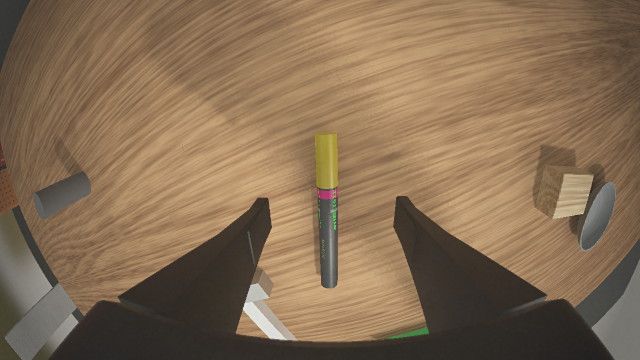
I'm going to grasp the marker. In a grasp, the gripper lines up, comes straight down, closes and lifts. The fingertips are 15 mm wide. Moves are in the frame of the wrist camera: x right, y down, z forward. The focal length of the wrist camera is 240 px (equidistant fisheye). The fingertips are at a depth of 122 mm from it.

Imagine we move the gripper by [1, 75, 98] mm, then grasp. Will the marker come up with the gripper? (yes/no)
yes
